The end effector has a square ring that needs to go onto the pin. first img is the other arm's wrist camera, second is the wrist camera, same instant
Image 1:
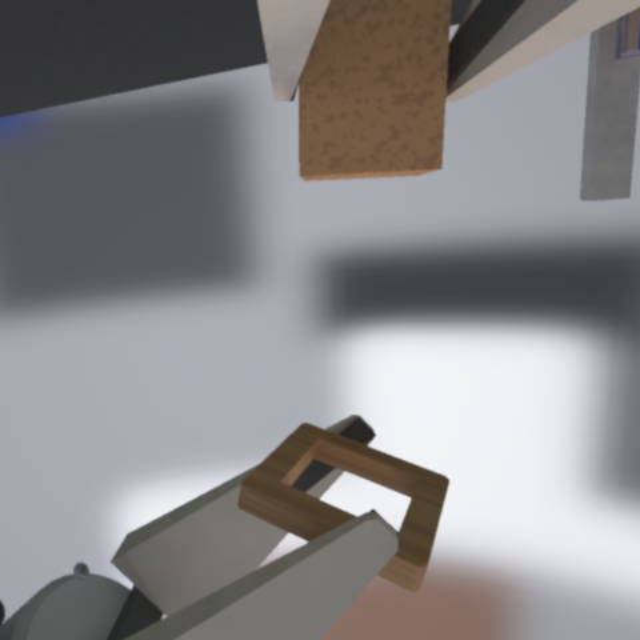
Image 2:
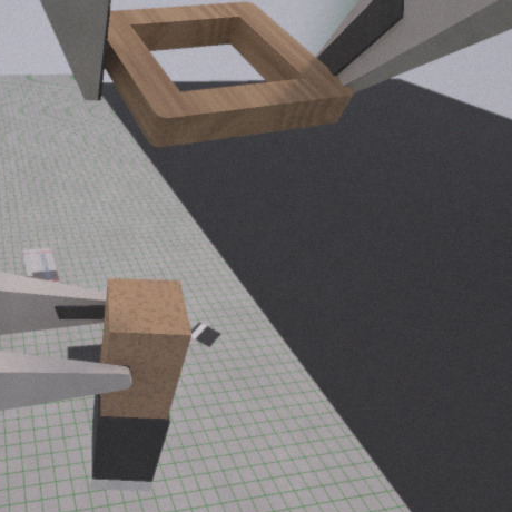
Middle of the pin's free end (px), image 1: (363, 175)
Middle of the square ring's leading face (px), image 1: (352, 479)
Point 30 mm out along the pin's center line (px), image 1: (360, 332)
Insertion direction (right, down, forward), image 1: [-0.04, -0.97, -0.24]
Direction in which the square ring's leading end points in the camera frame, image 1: [0.16, -0.94, -0.31]
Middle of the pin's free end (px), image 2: (147, 304)
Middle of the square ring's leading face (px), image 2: (204, 79)
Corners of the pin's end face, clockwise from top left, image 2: (107, 277), (180, 280), (191, 335), (109, 331)
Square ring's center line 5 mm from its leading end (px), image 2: (212, 54)
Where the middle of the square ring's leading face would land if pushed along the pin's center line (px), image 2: (158, 306)
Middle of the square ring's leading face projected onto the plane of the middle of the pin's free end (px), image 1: (358, 176)
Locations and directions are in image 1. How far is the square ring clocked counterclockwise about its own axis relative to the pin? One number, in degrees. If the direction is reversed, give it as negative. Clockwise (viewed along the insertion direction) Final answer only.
18
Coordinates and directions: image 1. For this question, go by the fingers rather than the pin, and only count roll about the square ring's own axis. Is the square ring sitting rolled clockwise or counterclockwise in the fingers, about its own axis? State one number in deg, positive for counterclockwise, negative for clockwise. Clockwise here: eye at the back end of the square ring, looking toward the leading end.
18
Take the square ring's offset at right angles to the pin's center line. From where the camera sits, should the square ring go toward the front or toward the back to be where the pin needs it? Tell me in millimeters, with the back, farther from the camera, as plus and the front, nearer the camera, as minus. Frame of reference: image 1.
-3.2 mm
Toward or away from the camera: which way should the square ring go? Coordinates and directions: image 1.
Toward the camera
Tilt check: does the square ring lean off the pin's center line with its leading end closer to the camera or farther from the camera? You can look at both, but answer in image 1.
Closer
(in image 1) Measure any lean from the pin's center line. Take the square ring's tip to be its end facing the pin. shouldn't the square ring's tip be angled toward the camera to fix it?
no
